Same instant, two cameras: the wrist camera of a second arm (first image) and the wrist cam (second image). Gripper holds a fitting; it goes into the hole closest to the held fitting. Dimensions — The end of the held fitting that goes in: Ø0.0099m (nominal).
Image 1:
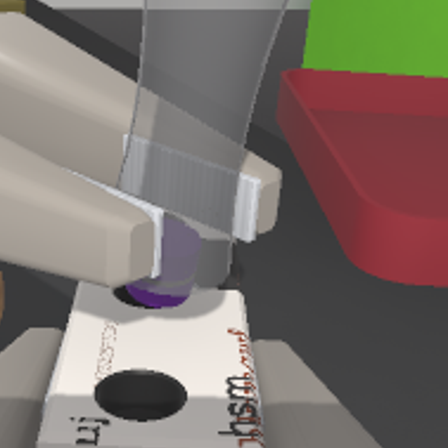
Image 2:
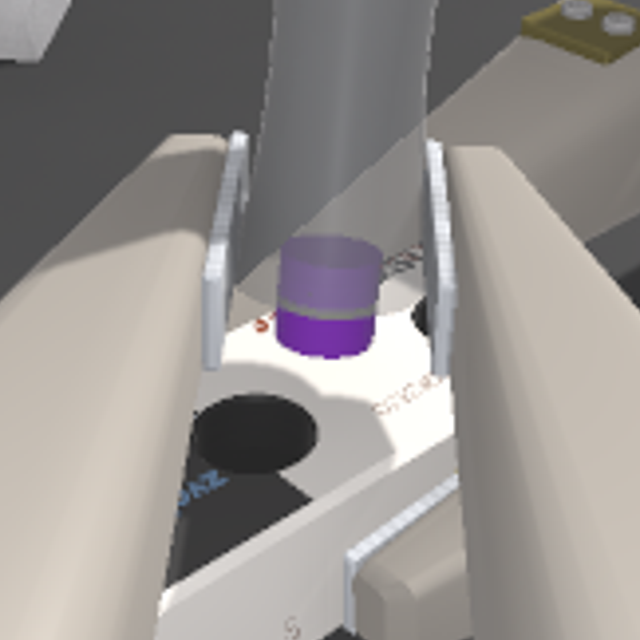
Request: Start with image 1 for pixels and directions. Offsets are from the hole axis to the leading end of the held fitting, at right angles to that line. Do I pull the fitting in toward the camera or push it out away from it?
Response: Push it out away from the camera, 9.8 mm.
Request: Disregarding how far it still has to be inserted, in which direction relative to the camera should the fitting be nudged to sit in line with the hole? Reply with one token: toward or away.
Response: away
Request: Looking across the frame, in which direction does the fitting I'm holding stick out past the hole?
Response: To the right.
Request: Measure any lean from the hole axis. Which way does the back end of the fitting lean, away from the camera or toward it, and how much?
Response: Toward the camera, 10 degrees.
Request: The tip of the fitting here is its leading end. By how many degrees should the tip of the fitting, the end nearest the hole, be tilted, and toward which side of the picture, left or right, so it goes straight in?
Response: 6° to the right
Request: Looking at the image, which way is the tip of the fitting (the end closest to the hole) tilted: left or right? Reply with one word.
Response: left
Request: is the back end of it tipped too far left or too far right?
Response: right
